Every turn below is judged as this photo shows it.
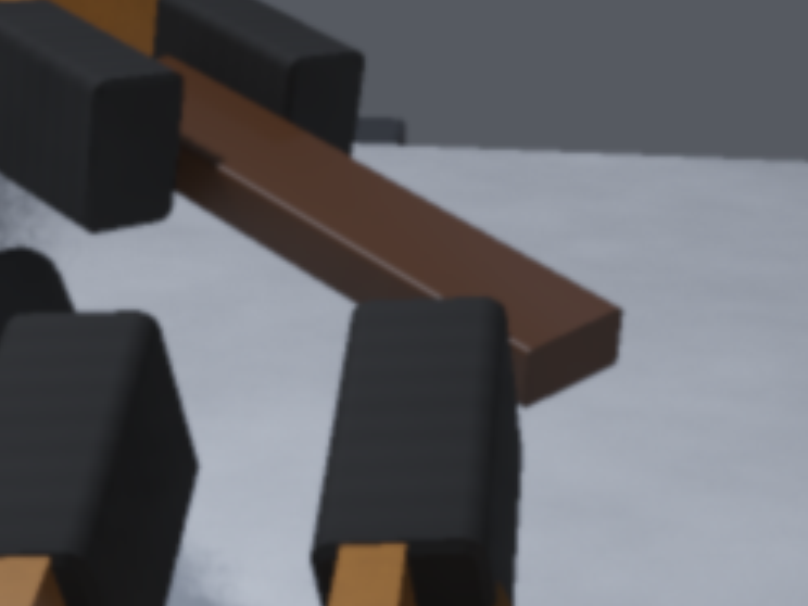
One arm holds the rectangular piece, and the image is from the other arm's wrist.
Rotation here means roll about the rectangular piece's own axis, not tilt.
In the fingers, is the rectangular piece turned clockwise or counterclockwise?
Counterclockwise

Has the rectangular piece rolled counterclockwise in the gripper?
Yes
